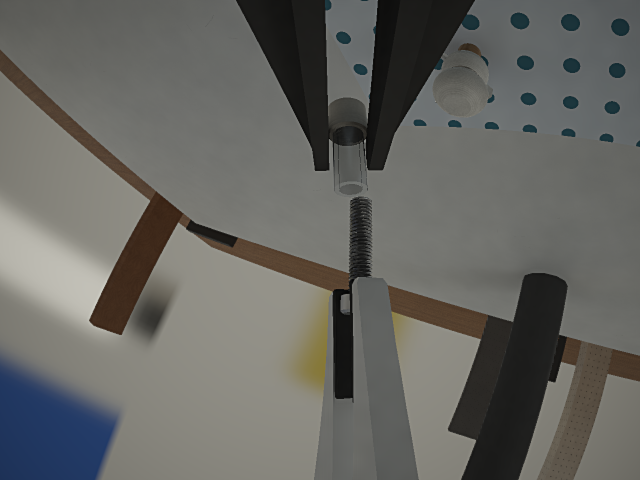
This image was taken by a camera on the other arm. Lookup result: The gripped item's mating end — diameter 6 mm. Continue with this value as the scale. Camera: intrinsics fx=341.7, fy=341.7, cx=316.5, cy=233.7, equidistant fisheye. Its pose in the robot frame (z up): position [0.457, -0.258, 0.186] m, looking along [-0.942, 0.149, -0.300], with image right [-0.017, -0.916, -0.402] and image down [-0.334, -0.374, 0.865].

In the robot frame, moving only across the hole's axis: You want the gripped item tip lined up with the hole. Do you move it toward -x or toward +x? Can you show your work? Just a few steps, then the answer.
Move to the right ≈ -2.5 mm, along [0.11, -0.91, -0.40]
Move further from the camera ≈ 2.7 mm, along [-0.99, -0.11, -0.03]
x: -2.5 × 0.11 + 2.7 × -0.99 = -2.9 mm
Final answer: -x

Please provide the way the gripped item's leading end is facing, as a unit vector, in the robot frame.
[-0.01, 0.36, -0.93]

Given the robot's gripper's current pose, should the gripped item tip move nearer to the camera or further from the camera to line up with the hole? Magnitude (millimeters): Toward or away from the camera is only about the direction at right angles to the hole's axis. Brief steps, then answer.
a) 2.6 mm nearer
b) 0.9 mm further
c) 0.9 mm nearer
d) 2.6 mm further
Leading end at (360, 201), hole at (350, 189)
Gap along the axis ≈ 5.0 mm
Pushed straight in, it lands at (359, 184)
Its miss has a component of 4.5 px nearer to the camera
Scale that way ≈ 1.71 px/mm
Offset = 4.5 / 1.71 = 2.6 mm
Final answer: d

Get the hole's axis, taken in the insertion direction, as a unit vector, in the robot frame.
[-0.01, 0.40, -0.92]

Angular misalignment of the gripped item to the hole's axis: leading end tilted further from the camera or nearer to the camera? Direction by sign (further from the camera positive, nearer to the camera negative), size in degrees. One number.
0

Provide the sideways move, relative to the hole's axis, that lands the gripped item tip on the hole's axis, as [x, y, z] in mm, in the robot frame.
[-2.9, 2.0, 0.9]

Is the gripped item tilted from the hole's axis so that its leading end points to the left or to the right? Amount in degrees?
Right, 3 degrees

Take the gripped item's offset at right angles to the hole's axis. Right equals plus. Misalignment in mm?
2.5 mm

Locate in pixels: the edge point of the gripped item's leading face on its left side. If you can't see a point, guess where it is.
(349, 201)

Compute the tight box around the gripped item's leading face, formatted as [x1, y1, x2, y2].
[349, 196, 371, 205]

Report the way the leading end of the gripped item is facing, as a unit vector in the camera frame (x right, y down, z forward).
[0.05, -0.94, 0.34]

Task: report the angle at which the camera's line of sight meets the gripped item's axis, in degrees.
64 degrees

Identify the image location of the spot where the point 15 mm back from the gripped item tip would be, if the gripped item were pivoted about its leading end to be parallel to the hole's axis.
(363, 255)
